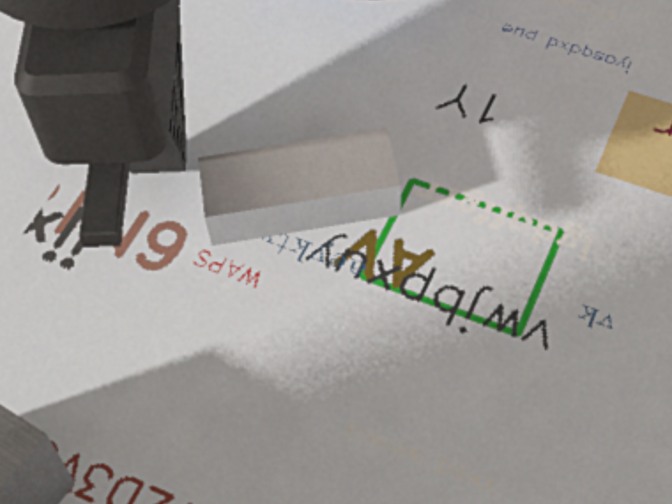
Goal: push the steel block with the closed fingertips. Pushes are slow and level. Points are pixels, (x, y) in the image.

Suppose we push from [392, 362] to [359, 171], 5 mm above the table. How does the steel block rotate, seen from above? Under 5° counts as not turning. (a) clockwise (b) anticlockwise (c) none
b
